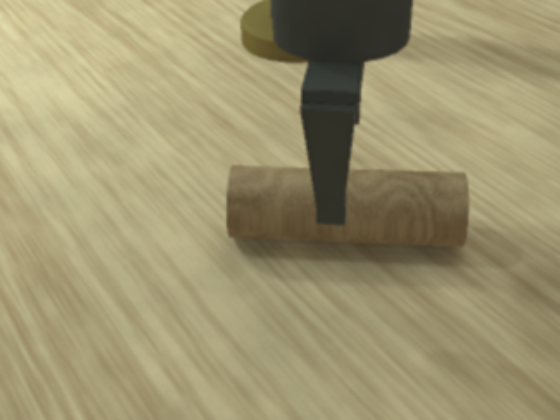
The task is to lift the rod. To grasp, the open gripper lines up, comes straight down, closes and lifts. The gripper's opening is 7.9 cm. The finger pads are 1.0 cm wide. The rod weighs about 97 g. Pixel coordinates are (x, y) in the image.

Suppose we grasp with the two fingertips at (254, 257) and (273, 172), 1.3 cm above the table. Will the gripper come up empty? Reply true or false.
false
